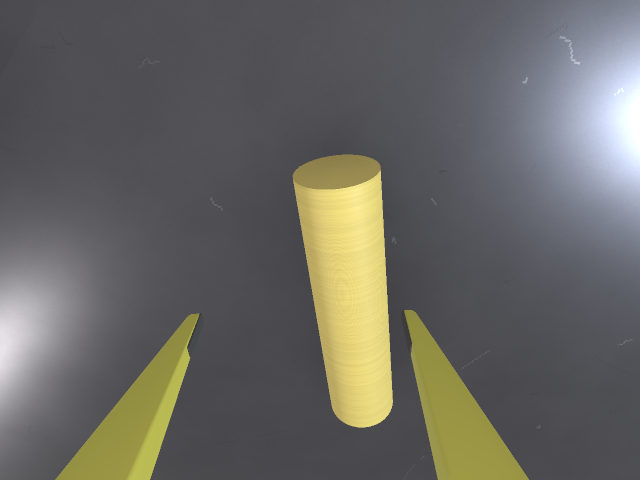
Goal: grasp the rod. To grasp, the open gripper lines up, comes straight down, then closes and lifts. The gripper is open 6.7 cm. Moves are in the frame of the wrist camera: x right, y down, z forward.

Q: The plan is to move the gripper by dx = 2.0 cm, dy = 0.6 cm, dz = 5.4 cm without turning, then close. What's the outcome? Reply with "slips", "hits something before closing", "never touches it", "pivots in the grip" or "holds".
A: holds

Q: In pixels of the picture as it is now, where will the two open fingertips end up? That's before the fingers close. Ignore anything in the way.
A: [278, 309] and [422, 306]
